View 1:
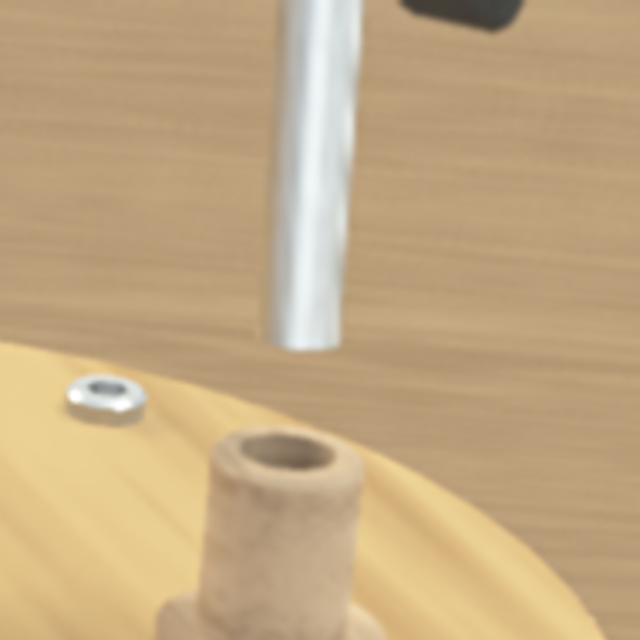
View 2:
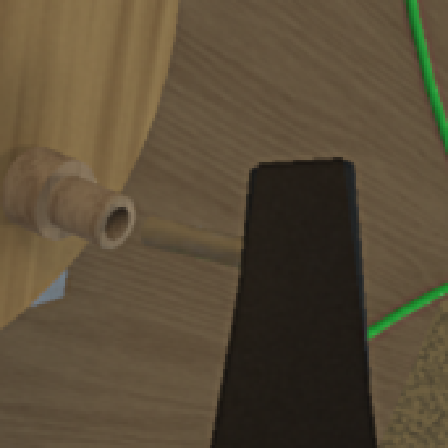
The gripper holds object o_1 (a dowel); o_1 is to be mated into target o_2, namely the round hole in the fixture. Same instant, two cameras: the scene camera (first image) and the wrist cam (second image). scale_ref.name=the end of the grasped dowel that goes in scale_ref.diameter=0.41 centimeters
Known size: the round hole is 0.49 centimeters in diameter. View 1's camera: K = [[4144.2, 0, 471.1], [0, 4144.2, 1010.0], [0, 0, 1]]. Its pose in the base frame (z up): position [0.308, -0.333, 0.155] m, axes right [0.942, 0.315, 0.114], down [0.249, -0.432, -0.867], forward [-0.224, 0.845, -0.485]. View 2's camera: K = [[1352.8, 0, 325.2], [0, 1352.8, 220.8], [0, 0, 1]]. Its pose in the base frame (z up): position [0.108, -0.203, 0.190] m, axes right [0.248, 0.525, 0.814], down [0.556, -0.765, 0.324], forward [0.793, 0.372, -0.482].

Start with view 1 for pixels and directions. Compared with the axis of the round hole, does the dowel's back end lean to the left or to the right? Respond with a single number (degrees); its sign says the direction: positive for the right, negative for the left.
-2
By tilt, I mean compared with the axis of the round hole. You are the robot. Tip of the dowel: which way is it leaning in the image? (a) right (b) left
a
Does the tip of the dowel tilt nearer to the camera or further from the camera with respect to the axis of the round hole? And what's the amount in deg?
Nearer, 8°
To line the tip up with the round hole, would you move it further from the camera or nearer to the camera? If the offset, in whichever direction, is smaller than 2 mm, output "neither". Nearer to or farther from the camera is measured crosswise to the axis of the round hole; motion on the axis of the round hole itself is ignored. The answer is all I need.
neither
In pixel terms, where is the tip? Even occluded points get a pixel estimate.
(297, 340)
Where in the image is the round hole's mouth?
(288, 452)
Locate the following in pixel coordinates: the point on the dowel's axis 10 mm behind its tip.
(311, 134)
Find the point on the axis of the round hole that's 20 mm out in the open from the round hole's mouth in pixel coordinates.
(327, 56)
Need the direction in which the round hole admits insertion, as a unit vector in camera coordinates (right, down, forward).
[-0.11, 0.87, 0.49]
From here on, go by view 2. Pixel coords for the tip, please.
(150, 231)
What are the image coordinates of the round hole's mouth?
(117, 223)
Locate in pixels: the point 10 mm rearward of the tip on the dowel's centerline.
(211, 245)
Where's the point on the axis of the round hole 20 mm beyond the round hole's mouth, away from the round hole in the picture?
(232, 274)
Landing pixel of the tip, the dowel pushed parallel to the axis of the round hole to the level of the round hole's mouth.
(119, 218)
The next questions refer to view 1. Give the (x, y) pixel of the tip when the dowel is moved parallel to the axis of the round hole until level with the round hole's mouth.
(287, 445)
